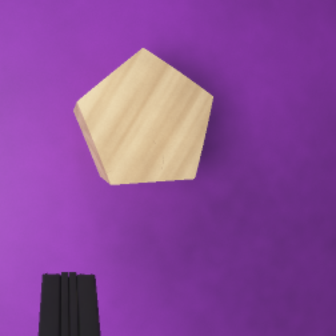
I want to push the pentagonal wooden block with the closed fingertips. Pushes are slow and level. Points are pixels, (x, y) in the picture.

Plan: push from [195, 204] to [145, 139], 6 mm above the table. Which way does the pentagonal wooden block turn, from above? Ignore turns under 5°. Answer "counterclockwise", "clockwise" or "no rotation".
no rotation
